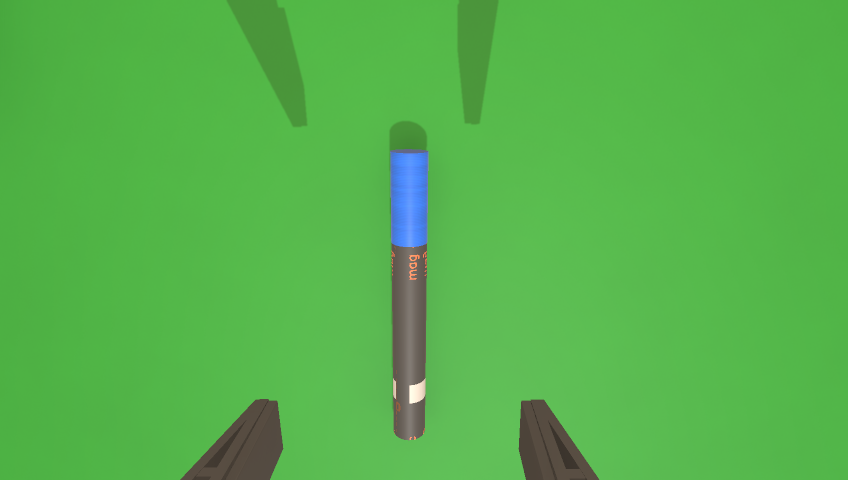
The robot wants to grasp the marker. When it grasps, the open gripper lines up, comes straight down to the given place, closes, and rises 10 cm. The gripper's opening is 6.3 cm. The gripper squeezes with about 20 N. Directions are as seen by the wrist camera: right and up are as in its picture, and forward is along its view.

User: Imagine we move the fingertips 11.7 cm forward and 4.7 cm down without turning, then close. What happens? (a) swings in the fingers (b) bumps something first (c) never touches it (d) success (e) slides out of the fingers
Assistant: d
